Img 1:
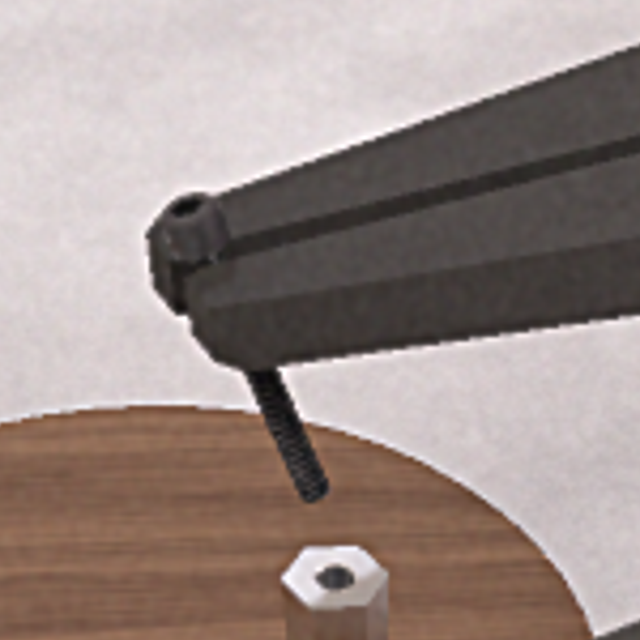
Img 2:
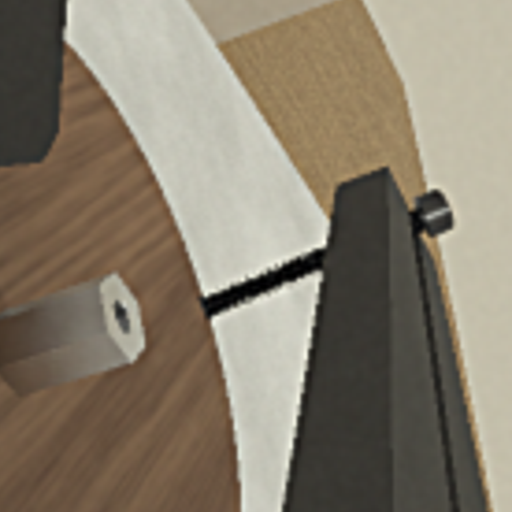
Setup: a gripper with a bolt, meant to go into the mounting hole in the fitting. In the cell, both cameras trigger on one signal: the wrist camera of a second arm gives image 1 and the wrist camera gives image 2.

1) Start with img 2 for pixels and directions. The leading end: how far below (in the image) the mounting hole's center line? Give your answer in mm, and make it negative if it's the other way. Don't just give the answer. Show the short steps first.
Leading end at (202, 308), mounting hole at (123, 316)
Gap along the axis ≈ 7.9 mm
Pushed straight in, it lands at (134, 330)
Its miss has a component of 16.7 px down in the image
Scale that way ≈ 9.62 px/mm
Offset = 16.7 / 9.62 = 1.7 mm
Answer: 1.7

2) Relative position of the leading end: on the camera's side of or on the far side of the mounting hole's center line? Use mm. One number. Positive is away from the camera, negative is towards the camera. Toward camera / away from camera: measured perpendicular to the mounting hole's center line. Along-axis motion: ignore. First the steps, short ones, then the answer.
Img 2: leading end at (202, 308), mounting hole at (123, 316)
Img 1: leading end at (315, 493), mounting hole at (335, 576)
Let g be the gap along the axis, d the offset away from img 2's camera, and s the offset downward in img 2
s ≈ 1.7 mm
In img 2 it looks 7.9 mm out along the axis: 0.92 g + 0.39 d = 7.9
In img 1 it looks -1.4 mm across the axis (right is positive): -0.99 d + 0.15 s = -1.4
Solving: g = 7.9 mm, d = 1.7 mm
Answer: 1.7

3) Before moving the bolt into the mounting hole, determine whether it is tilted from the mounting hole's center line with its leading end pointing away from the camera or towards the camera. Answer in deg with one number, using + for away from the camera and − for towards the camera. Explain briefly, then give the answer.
If it were straight, the bolt would be seen about 71° from end-on
It's seen about 88° from end-on
Its tail end leans 88 - 71 = 17° away from the camera, so its leading end points towards the camera
Answer: -17

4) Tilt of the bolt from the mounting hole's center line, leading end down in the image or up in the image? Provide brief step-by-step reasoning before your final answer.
Leading end at (202, 308)
20 mm back along its center line: (382, 234)
If it were straight, that would be at (386, 250)
The difference has a component of 16.3 px up in the image
At about 9.96 px/mm, that's 16.3 / 9.96 = 1.6 mm
Its tail end leans asin(1.6 / 20) = 5° that way, so its leading end points down in the image
Answer: Down

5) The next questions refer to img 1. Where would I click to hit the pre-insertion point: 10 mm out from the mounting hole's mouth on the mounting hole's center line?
(331, 486)

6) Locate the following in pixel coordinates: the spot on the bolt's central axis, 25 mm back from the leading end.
(199, 236)

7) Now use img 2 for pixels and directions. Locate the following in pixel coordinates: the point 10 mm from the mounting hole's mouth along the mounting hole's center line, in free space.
(210, 288)

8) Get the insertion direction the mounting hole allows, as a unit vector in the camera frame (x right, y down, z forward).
[-0.92, 0.29, 0.28]

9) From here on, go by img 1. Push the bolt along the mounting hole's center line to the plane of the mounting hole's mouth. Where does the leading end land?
(319, 563)

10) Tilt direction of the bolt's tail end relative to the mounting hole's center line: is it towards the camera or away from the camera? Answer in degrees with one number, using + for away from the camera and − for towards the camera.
-2

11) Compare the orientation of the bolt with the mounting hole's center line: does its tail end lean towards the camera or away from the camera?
Towards
